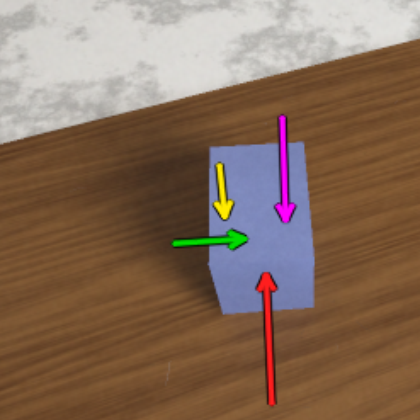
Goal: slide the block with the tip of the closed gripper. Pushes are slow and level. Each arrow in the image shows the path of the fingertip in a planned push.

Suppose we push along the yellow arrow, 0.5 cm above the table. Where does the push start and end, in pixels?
From (219, 165) to (224, 216)

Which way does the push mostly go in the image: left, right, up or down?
down

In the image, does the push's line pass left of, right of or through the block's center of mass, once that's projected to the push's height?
Left of it

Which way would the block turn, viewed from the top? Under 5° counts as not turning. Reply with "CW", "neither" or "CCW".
CCW
